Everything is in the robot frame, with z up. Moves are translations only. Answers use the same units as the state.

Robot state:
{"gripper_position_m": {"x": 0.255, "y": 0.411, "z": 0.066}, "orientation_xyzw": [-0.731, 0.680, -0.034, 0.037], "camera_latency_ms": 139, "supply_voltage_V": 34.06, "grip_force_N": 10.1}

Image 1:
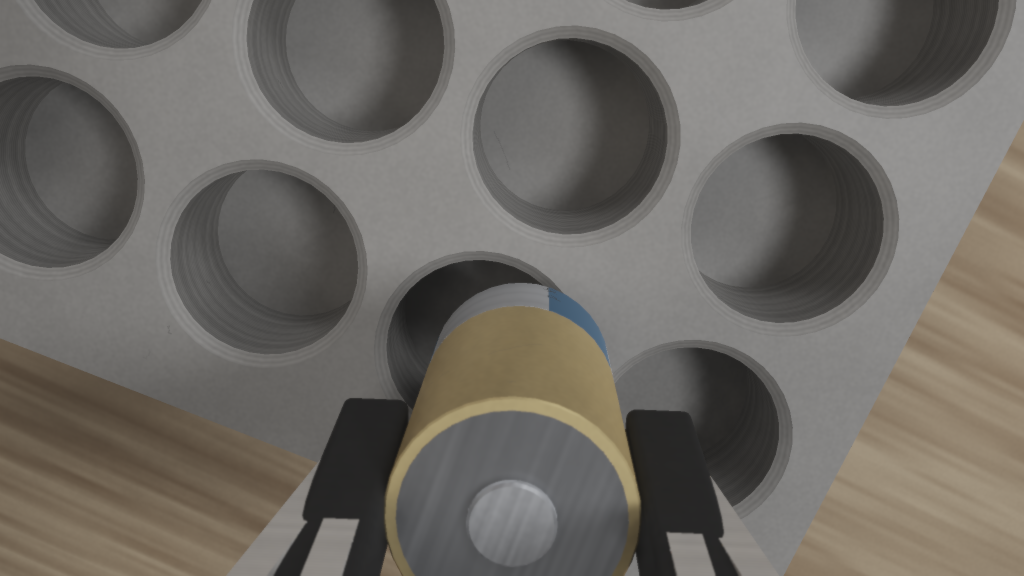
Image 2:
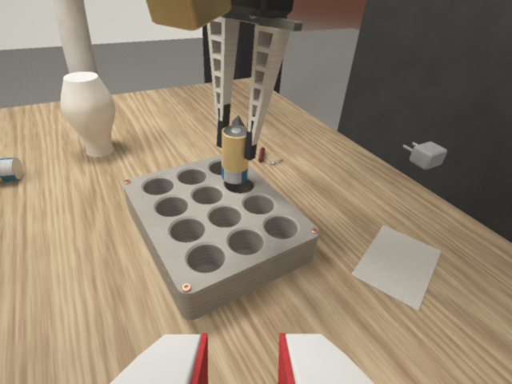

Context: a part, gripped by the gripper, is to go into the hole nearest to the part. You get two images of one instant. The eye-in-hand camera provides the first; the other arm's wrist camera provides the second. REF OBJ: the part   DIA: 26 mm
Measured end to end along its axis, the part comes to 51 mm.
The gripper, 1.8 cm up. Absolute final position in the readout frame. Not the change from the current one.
{"x": 0.255, "y": 0.411, "z": 0.084}
